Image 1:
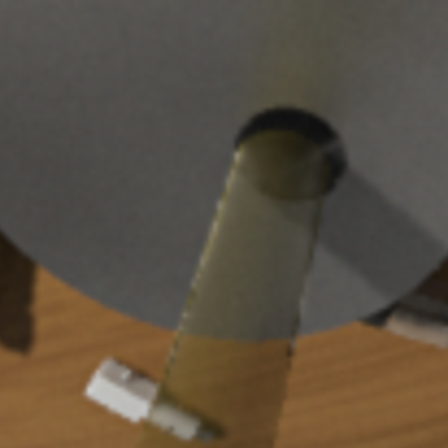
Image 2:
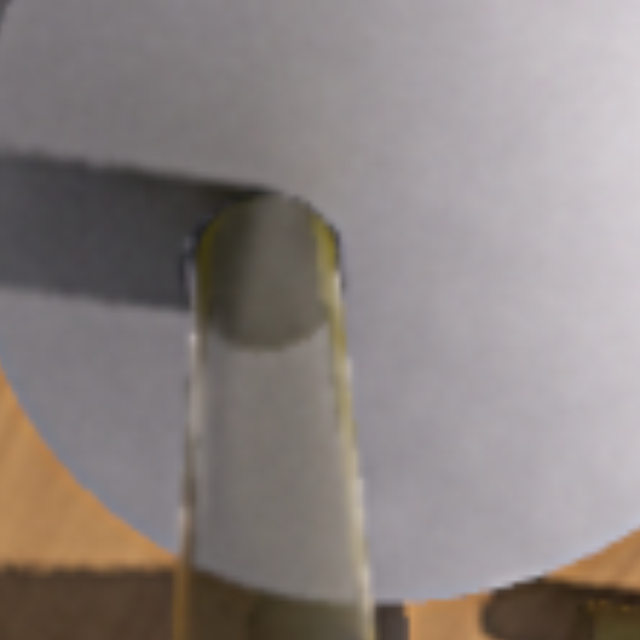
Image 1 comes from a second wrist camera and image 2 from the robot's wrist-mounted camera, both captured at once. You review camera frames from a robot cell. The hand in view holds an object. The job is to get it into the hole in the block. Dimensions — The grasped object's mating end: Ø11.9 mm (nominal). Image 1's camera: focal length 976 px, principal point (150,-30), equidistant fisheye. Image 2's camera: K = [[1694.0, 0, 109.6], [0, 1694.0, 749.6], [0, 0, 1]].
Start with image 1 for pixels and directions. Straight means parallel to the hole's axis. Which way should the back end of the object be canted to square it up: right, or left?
It should be canted left.
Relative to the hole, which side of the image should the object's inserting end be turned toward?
Right
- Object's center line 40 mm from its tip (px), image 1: (217,406)
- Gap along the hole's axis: 0 mm
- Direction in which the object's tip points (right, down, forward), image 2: [0.07, -0.62, 0.78]
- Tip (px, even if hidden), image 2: (266,259)
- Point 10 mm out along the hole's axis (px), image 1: (275,203)
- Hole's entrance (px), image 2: (262,275)
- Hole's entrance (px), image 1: (290,155)
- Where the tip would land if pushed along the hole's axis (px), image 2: (266,257)
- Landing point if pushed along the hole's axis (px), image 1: (282,162)
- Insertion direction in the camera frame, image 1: [0.30, -0.40, 0.87]
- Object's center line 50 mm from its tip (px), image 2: (271,577)
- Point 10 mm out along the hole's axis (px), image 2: (269,323)
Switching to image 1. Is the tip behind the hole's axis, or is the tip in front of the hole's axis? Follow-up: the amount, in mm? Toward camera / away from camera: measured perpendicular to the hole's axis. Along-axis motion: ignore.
Behind, 1 mm
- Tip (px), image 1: (282,164)
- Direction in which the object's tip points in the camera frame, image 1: [0.26, -0.41, 0.87]
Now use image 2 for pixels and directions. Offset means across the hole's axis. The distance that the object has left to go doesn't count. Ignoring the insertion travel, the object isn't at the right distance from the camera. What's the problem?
It's too close to the camera.
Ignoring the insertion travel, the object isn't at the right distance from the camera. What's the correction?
Move it farther from the camera.
